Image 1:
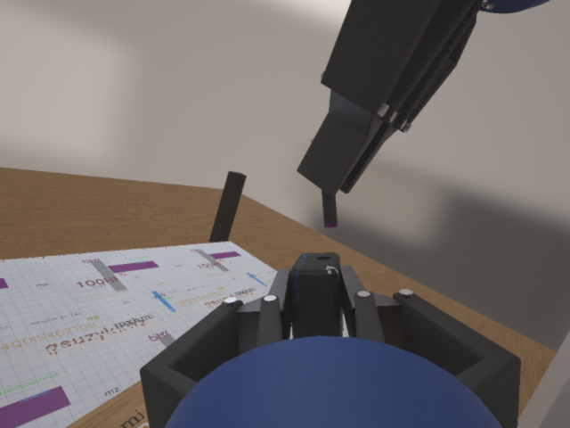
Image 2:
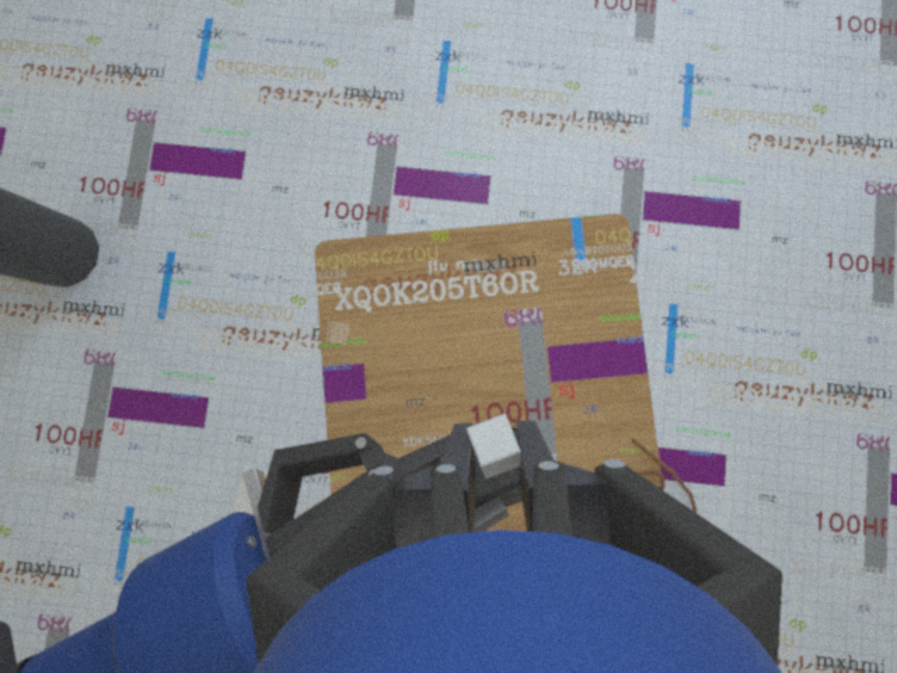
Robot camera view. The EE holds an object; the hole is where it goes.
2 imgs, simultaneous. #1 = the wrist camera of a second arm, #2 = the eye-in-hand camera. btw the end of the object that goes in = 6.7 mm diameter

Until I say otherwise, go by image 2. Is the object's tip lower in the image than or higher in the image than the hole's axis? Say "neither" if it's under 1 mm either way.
lower
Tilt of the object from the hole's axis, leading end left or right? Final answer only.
right
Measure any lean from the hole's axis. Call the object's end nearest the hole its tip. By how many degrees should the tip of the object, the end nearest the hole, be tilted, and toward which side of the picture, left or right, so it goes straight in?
4° to the left
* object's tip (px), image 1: [331, 226]
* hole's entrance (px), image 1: [324, 257]
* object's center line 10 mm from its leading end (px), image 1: [329, 206]
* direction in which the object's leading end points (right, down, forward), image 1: [0.10, 0.98, 0.16]
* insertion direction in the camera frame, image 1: [0.06, 0.99, 0.10]
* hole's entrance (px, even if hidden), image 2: [503, 470]
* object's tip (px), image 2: [504, 472]
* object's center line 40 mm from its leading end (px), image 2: [493, 442]
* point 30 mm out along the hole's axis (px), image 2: [503, 450]
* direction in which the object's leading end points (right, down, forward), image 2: [0.17, 0.45, 0.88]
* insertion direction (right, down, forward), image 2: [0.10, 0.46, 0.88]
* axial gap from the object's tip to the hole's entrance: 16.3 mm
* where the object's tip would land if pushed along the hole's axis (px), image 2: [504, 482]
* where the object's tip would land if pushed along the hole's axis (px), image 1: [332, 258]
